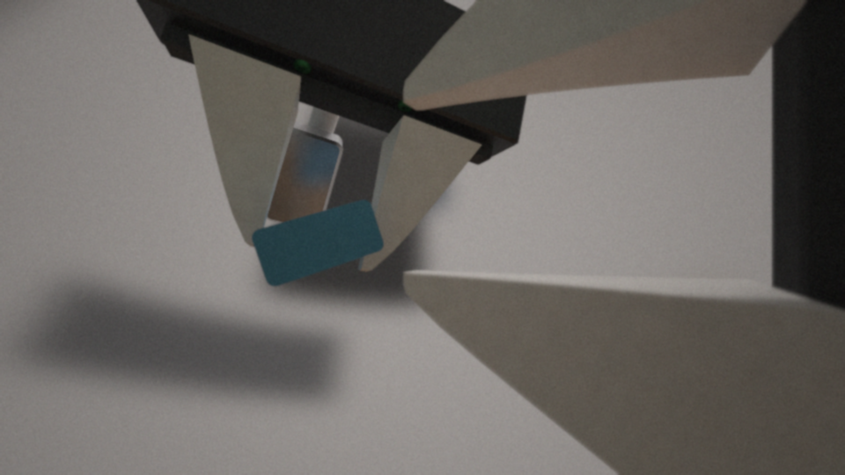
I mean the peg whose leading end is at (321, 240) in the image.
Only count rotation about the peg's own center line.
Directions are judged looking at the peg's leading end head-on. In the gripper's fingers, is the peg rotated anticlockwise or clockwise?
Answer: anticlockwise
